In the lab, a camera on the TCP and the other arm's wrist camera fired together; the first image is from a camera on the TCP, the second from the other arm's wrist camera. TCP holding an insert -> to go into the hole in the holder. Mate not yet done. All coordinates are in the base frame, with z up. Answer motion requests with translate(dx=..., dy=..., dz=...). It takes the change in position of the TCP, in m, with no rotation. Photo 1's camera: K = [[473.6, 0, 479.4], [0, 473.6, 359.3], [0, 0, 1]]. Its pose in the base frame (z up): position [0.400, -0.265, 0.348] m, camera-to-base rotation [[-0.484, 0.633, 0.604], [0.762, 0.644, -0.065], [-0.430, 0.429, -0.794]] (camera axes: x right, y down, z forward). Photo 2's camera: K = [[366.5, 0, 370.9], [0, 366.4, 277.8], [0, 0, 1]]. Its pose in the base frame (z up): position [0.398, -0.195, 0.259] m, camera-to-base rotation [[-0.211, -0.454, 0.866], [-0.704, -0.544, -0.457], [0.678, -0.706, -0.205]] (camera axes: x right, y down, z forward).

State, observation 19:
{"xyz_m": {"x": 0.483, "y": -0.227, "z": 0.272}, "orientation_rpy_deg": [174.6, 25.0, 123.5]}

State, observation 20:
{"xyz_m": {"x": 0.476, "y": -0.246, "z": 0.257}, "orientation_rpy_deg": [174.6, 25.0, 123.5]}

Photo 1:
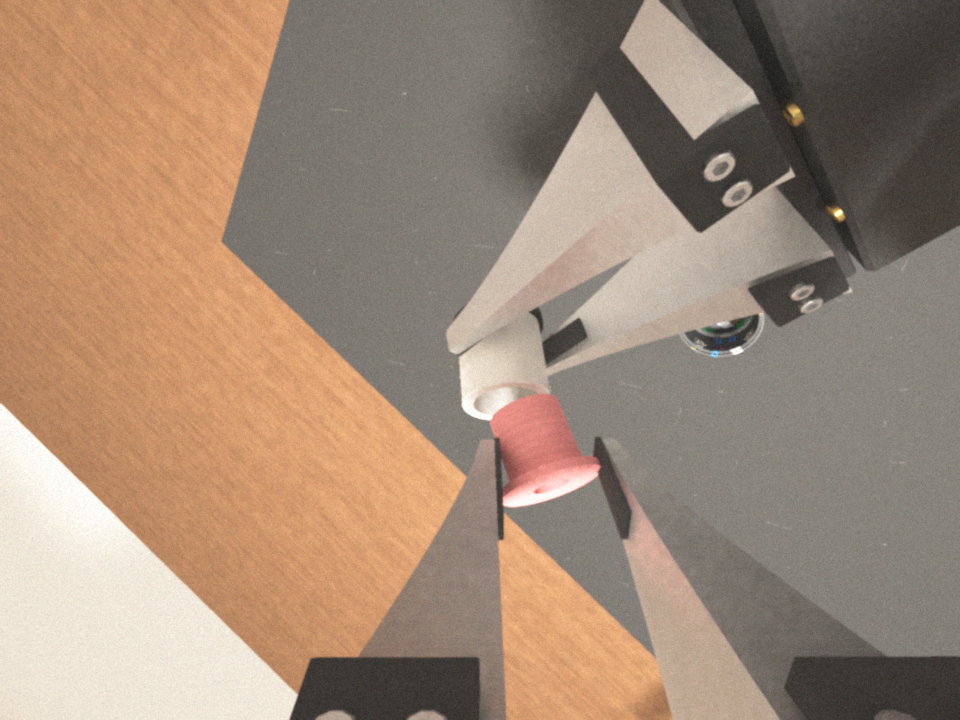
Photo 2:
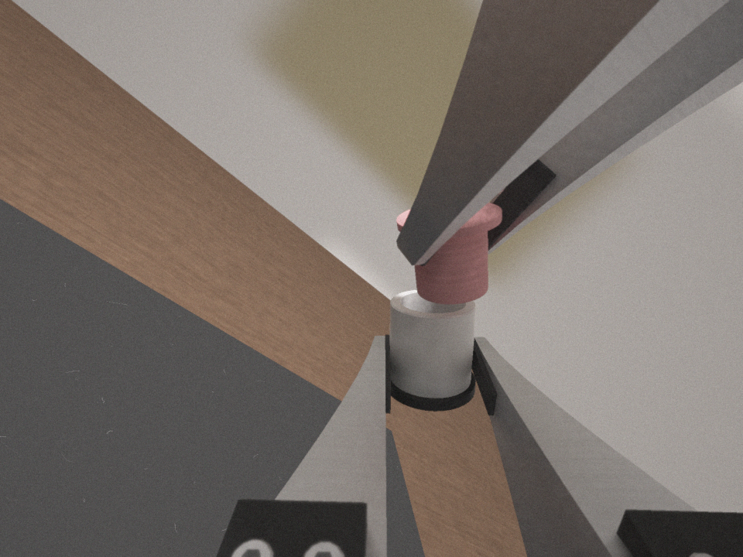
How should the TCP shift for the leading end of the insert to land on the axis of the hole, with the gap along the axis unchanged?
translate(dx=0.009, dy=0.000, dz=-0.002)
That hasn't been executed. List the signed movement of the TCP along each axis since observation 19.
{"x": -0.007, "y": -0.019, "z": -0.015}
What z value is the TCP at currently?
0.257
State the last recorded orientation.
[174.6, 25.0, 123.5]
